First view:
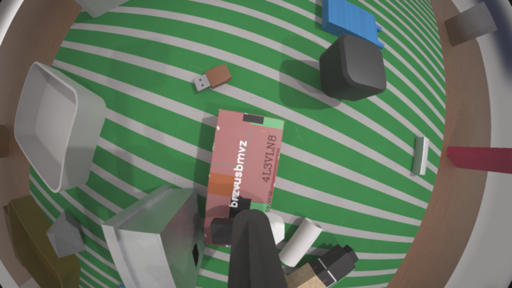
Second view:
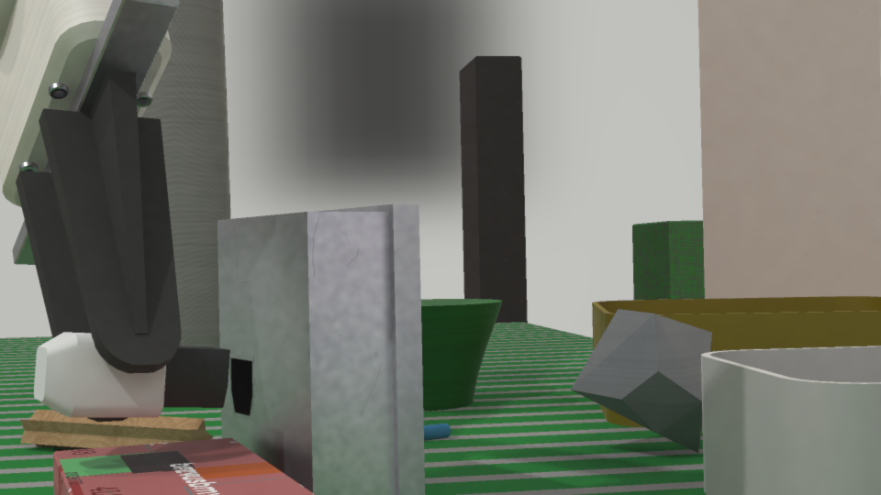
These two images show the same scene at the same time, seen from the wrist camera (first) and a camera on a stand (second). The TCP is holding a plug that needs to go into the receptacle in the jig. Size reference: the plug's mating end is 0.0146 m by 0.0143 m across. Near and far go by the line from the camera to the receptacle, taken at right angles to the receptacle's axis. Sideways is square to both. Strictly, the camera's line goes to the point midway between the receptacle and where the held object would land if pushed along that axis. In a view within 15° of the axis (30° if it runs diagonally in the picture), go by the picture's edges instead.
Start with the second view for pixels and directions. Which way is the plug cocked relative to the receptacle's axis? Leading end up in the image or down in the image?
Down
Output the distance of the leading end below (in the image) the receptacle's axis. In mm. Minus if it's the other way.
-3.1
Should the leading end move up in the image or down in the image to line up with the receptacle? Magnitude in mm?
Down, 3.1 mm
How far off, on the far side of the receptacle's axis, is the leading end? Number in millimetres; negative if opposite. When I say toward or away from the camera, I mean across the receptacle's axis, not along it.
-25.1
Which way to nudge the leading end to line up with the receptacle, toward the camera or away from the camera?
Away
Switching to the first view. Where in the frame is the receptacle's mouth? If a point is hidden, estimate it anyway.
[195, 254]
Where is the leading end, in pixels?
[213, 228]
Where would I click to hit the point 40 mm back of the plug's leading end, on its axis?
[276, 228]
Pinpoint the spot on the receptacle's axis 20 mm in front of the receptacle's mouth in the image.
[223, 254]
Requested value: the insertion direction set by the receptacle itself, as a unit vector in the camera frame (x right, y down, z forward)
[-0.99, 0.05, -0.11]
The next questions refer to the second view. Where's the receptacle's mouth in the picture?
[241, 386]
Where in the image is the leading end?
[218, 377]
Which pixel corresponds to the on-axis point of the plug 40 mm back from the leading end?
[56, 373]
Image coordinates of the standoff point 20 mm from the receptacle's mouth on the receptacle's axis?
[172, 392]
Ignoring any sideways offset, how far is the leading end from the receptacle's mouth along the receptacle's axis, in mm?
16.8 mm
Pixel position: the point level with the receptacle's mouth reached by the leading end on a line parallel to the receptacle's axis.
[279, 372]
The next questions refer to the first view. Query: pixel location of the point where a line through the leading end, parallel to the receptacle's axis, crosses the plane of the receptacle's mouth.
[188, 228]
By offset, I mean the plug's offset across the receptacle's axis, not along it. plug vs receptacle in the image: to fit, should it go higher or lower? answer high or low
low
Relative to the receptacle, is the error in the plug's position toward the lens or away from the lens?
Toward the lens
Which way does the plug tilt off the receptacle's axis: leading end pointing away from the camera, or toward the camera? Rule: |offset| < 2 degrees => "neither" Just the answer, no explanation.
Away
